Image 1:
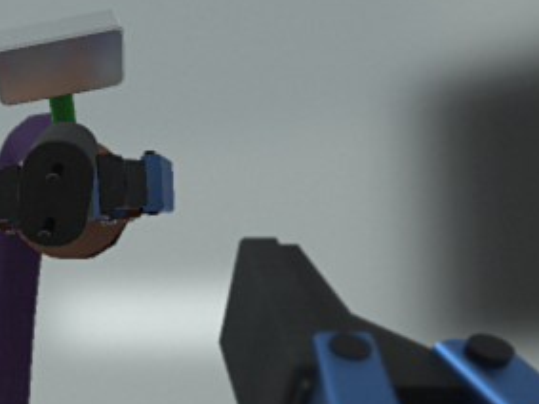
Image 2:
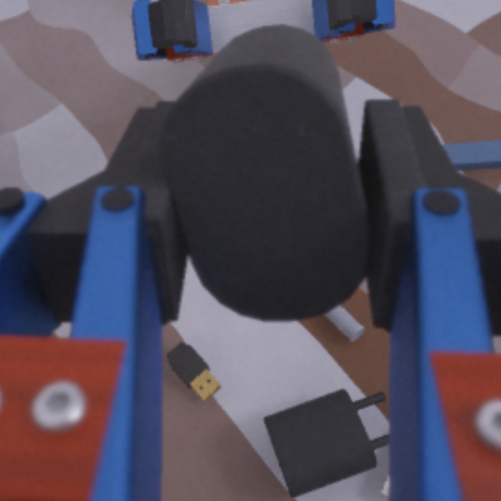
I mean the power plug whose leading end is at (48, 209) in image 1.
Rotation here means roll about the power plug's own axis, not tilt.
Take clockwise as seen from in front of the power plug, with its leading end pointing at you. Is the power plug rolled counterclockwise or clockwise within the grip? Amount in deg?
Clockwise, 14 degrees
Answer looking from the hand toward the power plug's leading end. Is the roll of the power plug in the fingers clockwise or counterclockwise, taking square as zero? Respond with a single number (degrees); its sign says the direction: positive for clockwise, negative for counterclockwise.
-14
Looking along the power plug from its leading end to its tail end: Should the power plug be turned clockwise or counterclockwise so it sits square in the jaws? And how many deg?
Counterclockwise, 14 degrees
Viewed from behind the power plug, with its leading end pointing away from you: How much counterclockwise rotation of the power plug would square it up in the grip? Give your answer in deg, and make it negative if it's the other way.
-14
